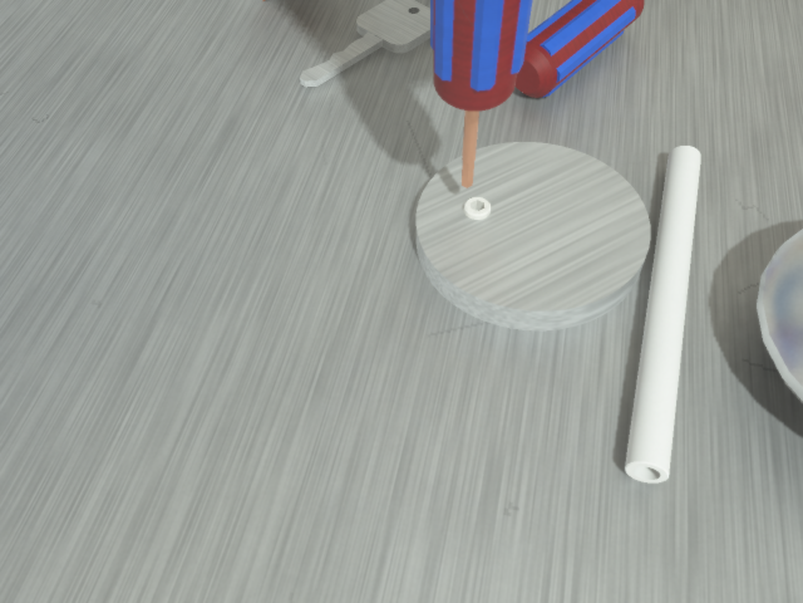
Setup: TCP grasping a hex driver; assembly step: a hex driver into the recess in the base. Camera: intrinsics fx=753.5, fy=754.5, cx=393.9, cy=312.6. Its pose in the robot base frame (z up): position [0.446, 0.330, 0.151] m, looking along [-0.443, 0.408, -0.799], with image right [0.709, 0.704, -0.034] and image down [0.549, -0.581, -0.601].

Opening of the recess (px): [477, 205]
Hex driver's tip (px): [466, 183]
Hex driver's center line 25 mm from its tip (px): [471, 117]
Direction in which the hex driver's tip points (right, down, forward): [0.04, 0.44, 0.90]
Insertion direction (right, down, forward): [0.03, 0.60, 0.80]
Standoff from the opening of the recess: 8 mm
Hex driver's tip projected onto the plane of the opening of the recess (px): [465, 205]
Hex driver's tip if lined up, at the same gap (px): [479, 183]
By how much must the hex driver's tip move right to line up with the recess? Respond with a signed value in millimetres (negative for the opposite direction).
3
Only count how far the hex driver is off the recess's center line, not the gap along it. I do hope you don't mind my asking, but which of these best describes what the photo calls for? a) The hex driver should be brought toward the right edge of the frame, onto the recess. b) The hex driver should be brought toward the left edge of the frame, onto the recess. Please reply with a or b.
a
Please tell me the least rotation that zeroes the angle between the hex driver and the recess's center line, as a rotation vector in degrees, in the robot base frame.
[-8, -7, 0]
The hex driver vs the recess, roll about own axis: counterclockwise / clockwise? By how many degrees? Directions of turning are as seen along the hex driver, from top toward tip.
Unclear from this view: somewhere between 11° clockwise and 22° counterclockwise. I'd look again from closer, or from another side.
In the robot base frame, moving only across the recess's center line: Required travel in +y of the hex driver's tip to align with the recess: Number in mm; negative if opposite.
2
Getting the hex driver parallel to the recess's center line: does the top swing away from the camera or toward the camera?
Away
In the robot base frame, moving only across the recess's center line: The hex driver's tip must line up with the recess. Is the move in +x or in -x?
+x
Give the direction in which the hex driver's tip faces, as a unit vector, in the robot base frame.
[-0.13, 0.14, -0.98]
